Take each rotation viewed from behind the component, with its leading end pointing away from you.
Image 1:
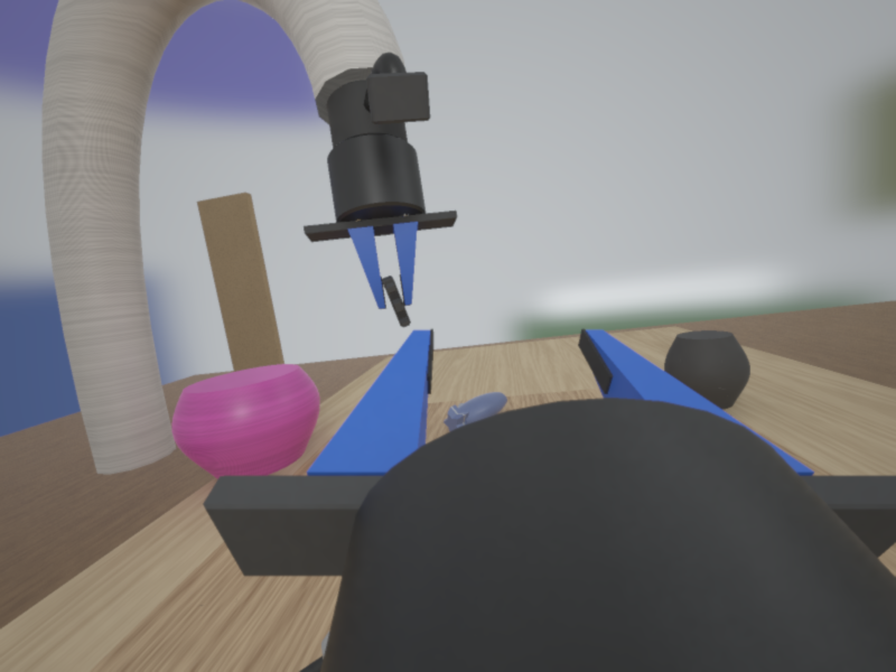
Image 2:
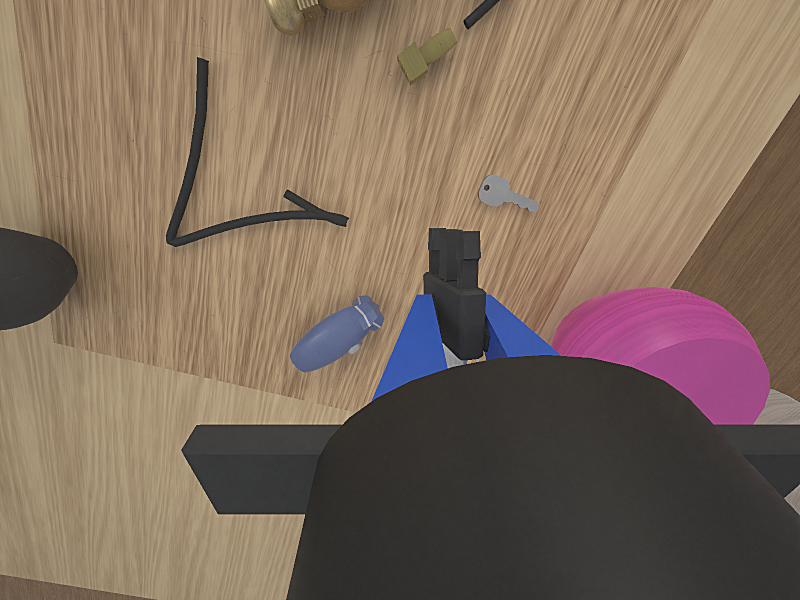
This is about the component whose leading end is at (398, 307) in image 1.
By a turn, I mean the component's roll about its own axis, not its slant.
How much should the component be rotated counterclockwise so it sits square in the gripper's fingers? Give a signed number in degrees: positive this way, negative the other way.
+14
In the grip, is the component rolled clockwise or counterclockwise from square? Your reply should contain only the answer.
Clockwise
